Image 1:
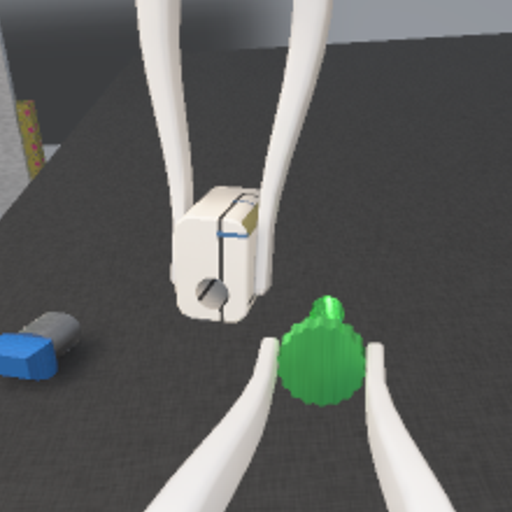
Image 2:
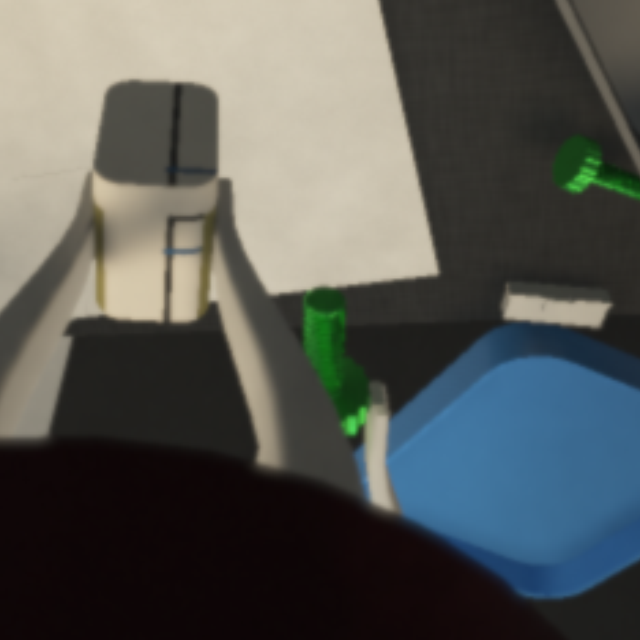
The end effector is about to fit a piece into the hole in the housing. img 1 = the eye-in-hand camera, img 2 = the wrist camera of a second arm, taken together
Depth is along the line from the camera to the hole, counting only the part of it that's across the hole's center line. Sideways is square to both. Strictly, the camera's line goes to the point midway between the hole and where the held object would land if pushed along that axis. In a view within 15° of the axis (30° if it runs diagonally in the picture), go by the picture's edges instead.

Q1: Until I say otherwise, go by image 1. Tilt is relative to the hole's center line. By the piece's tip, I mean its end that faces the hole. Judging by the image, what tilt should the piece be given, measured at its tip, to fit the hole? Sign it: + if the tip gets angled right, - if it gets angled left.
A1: 5.4°
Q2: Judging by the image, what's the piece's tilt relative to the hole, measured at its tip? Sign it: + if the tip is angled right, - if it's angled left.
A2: -5.4°
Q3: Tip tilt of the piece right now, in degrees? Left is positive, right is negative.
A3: +5.4°
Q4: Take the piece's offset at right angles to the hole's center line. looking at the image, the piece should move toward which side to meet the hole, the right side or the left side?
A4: the left side
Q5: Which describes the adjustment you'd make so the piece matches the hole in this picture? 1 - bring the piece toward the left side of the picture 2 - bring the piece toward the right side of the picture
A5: 1
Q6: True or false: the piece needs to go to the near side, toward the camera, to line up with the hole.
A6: False
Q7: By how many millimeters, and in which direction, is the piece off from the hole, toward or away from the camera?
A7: 16.7 mm toward the camera
